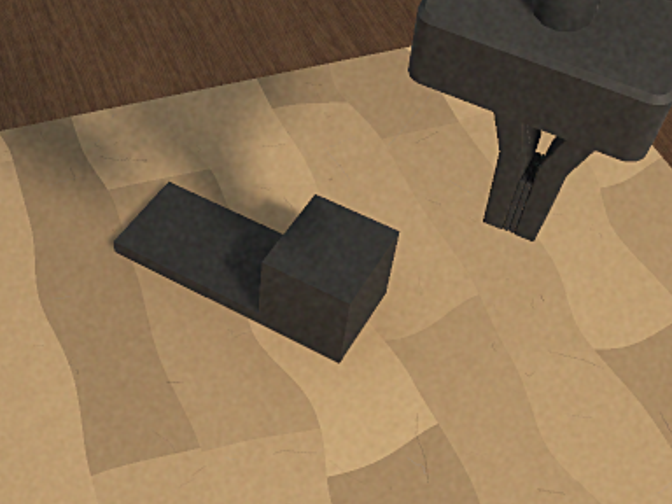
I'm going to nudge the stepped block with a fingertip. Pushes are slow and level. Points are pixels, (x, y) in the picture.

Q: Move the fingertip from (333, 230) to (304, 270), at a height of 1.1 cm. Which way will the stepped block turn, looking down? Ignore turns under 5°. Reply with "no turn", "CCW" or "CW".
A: no turn
